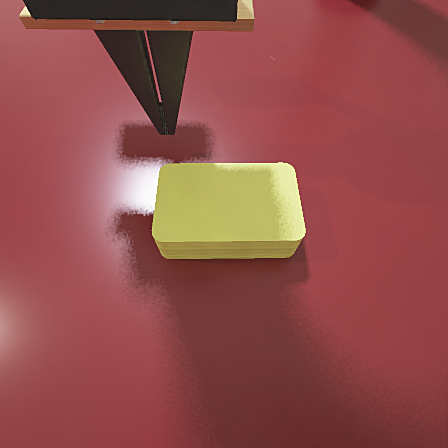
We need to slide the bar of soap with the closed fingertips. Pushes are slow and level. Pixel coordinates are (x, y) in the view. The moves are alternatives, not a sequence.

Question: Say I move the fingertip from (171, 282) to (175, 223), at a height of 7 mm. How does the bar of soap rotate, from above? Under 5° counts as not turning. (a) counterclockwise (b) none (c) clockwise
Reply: c

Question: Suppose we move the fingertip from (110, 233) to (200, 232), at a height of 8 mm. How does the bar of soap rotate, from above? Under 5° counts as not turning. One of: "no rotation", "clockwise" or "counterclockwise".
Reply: counterclockwise

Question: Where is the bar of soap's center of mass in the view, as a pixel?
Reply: (227, 210)

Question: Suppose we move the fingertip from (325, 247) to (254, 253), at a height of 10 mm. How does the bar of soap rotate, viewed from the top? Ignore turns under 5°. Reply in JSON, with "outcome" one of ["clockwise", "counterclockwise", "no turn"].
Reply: {"outcome": "clockwise"}

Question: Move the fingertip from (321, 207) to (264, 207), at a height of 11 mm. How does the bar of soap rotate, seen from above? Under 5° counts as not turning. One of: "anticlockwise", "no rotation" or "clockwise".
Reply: no rotation

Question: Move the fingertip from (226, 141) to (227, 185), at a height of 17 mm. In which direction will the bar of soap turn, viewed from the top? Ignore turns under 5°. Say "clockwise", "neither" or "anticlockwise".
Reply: neither

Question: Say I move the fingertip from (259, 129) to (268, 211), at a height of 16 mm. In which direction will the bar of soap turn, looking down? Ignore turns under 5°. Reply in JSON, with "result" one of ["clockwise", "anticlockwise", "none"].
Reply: {"result": "clockwise"}

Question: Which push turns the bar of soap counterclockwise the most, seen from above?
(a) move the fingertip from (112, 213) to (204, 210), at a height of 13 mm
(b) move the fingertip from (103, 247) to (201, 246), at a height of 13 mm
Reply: (b)
